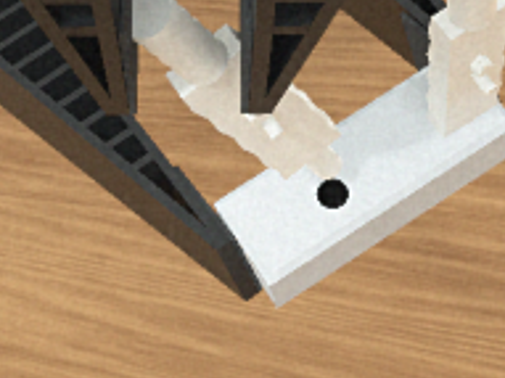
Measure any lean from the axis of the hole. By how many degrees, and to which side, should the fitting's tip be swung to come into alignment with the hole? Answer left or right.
17 degrees, left

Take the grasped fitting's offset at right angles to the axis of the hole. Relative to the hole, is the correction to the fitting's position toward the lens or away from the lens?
Toward the lens

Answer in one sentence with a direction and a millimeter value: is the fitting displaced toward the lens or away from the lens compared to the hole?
It is displaced 1.8 mm away from the lens.

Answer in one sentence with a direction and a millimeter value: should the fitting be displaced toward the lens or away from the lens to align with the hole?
It should be displaced 1.8 mm toward the lens.
